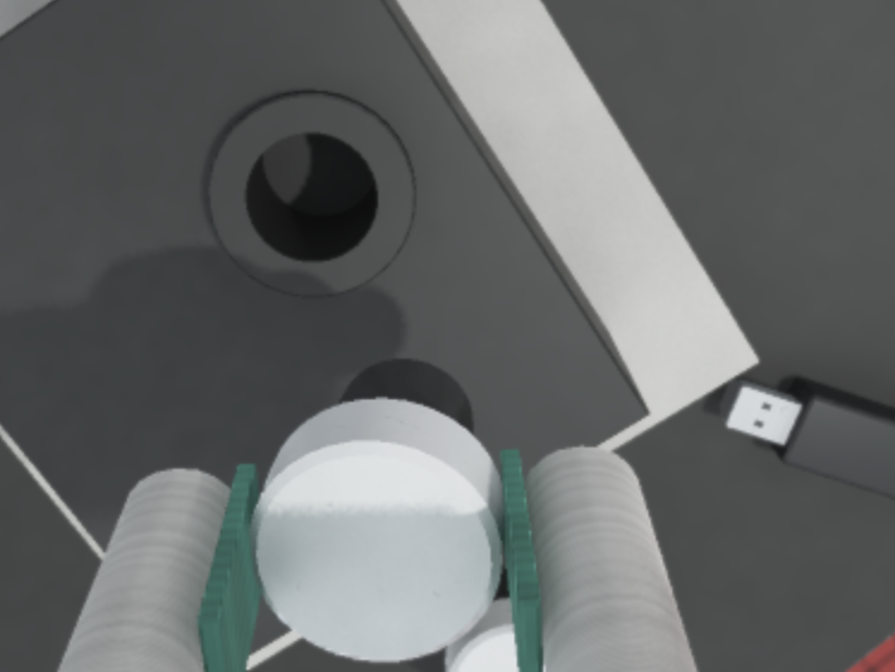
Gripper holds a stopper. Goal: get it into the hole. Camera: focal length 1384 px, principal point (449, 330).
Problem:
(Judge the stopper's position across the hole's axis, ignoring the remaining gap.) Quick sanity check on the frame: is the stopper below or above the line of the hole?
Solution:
Below
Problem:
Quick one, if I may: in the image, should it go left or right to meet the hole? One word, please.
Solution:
left
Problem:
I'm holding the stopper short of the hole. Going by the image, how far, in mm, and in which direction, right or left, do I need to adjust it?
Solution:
12.2 mm, left
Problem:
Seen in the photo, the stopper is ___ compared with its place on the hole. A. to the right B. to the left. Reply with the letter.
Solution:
A
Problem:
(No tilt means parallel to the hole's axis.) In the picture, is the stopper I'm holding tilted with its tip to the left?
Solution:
No
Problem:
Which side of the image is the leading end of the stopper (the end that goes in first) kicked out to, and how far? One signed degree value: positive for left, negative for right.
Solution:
-7°
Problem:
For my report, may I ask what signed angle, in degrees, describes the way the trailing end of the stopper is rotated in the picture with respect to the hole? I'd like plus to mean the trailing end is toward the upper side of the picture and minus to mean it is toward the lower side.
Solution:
-5°
